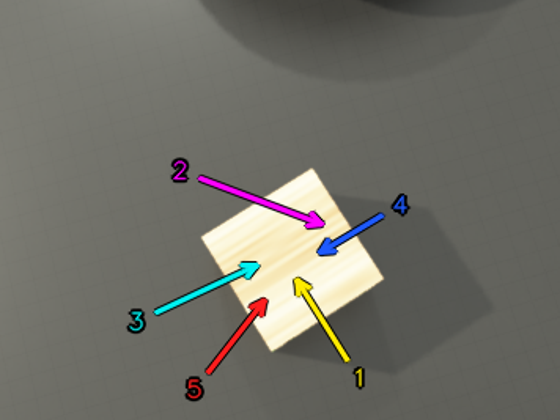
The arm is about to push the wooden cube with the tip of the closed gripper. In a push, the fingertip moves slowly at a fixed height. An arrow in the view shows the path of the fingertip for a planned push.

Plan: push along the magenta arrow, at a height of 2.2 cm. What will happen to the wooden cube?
It slides, and turns clockwise by about 25° (seen from above).
